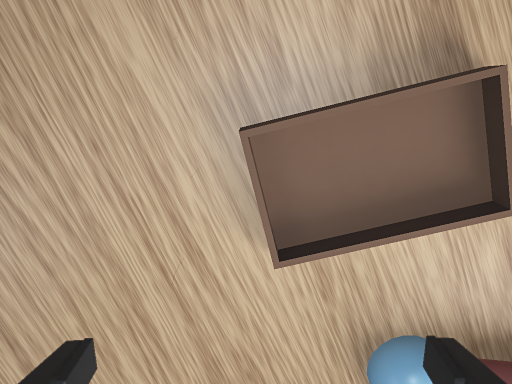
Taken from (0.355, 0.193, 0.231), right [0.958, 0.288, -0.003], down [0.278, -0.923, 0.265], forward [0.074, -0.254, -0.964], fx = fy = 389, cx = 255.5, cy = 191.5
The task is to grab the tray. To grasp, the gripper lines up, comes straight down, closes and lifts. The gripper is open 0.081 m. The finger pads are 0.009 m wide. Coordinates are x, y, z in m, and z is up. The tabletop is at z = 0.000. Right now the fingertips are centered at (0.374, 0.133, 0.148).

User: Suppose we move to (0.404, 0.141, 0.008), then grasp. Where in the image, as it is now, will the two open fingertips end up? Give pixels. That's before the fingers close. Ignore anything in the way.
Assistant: (243, 196) and (379, 195)

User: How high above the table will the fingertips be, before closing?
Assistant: 0.008 m

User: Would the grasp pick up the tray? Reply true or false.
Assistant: true
